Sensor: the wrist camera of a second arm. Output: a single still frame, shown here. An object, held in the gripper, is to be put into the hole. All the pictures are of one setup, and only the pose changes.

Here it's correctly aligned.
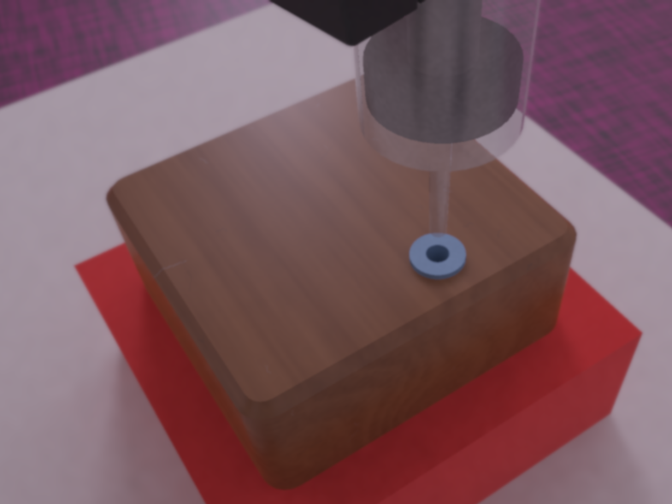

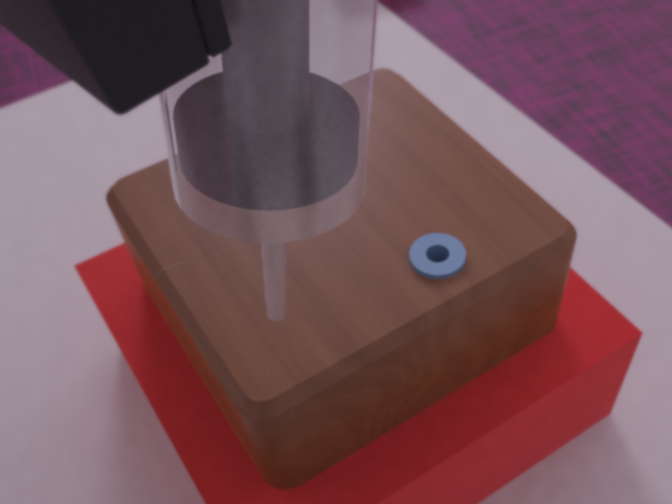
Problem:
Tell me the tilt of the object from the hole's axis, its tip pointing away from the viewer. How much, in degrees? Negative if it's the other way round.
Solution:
-6

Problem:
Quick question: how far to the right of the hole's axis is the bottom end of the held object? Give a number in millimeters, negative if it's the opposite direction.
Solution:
-26.4

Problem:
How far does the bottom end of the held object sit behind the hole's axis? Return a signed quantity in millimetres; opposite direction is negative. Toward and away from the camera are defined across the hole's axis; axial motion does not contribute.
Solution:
-18.2
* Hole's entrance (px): (437, 253)
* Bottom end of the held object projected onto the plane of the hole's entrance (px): (286, 354)
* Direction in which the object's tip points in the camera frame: [-0.08, 0.69, 0.72]

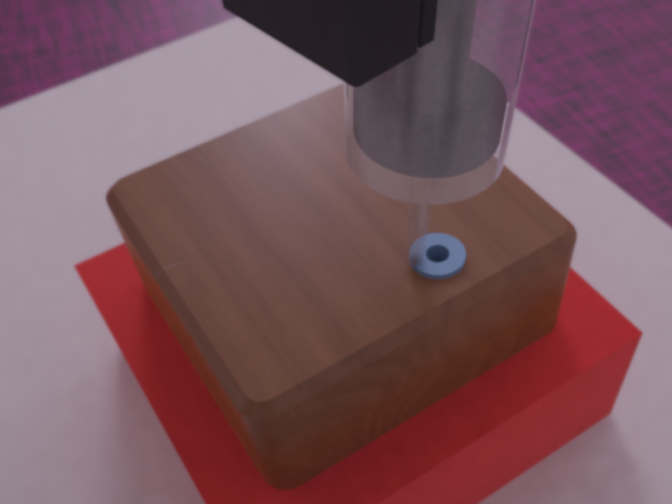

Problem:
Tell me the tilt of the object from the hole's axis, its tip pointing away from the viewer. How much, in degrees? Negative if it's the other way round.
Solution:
-1

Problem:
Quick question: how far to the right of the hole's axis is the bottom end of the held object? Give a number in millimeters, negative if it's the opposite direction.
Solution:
-3.9

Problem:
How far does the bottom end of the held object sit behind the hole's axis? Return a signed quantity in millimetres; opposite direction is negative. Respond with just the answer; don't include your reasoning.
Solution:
-1.6
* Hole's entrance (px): (437, 253)
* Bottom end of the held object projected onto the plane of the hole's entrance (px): (415, 260)
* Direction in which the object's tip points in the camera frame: [-0.04, 0.62, 0.78]

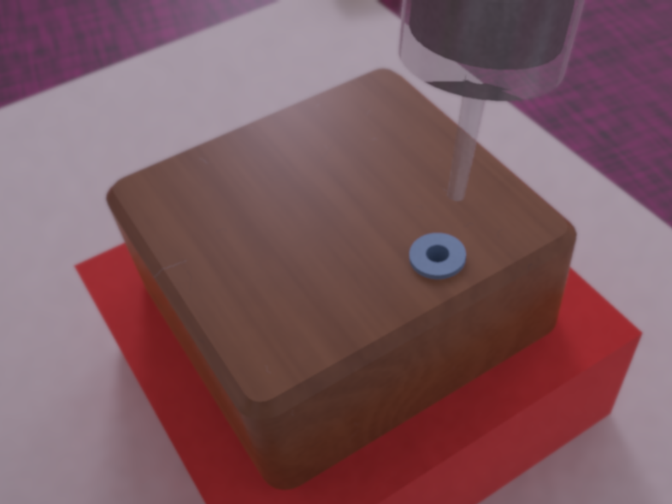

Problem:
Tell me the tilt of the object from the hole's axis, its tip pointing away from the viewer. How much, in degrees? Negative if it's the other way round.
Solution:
-8

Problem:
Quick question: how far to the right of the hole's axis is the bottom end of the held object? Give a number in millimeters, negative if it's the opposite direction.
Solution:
2.7

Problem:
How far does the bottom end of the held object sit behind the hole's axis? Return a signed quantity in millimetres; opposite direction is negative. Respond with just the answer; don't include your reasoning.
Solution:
2.1
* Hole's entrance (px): (437, 253)
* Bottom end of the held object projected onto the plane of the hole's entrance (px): (453, 245)
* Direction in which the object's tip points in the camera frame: [-0.09, 0.70, 0.71]

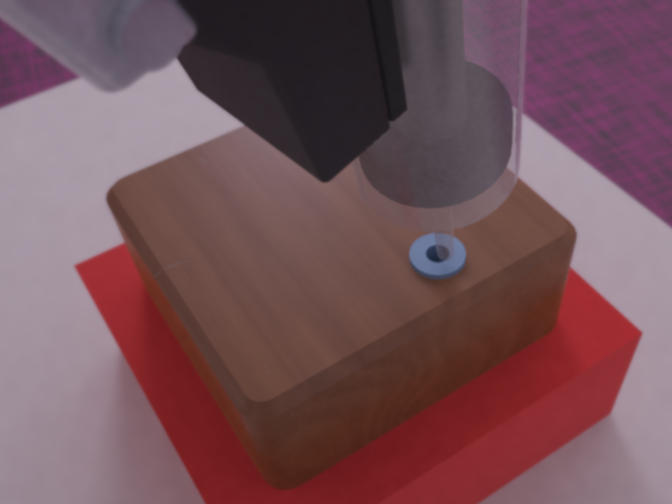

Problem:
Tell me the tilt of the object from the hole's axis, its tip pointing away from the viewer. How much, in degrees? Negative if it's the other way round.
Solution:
9

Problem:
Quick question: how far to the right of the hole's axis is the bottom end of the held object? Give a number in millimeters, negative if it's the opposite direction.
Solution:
1.4

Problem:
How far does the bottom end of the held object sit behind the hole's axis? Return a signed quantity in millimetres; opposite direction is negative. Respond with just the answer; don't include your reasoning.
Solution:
-1.6
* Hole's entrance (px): (437, 253)
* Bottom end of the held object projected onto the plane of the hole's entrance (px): (445, 260)
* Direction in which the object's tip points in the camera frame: [0.12, 0.47, 0.87]

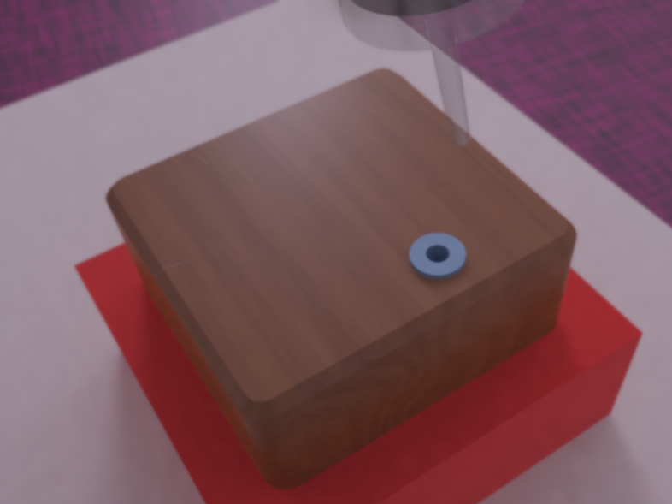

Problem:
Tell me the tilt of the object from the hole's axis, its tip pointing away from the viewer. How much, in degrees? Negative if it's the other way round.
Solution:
2

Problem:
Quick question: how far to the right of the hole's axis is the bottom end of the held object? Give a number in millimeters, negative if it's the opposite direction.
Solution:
2.9
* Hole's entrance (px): (437, 253)
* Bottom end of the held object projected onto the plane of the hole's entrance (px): (454, 254)
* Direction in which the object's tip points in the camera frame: [0.21, 0.58, 0.79]

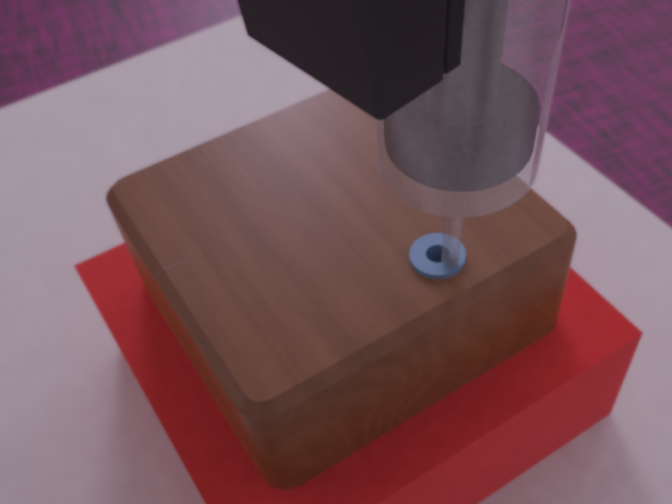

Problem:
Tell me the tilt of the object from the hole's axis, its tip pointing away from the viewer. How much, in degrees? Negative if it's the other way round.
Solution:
2

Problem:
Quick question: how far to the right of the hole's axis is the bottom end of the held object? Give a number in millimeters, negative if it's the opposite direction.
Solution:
2.2

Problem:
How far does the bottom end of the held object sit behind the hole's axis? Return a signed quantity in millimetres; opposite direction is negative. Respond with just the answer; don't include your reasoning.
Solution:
-1.9
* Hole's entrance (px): (437, 253)
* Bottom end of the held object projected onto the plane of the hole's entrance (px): (450, 262)
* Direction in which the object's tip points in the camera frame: [0.02, 0.58, 0.82]

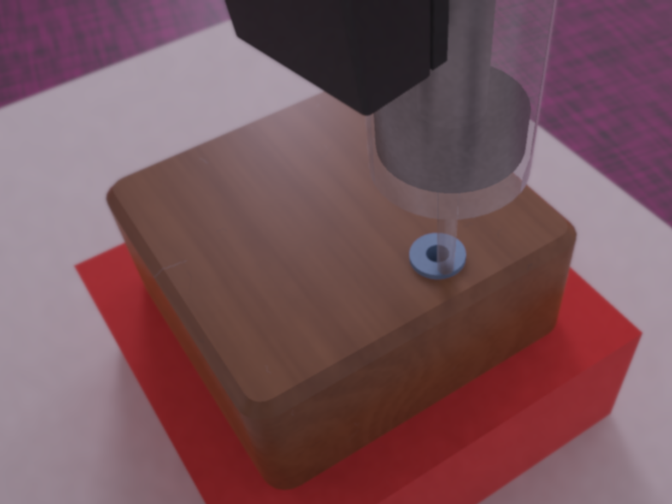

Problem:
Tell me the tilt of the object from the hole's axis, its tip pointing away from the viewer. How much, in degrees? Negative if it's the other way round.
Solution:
0

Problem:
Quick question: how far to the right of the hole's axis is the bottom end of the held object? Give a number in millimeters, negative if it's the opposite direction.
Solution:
1.4

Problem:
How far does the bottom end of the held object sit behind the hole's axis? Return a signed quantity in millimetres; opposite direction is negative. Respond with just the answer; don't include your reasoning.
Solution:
-3.5
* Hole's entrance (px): (437, 253)
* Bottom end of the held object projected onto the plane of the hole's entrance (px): (445, 269)
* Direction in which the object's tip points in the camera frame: [0.03, 0.60, 0.80]
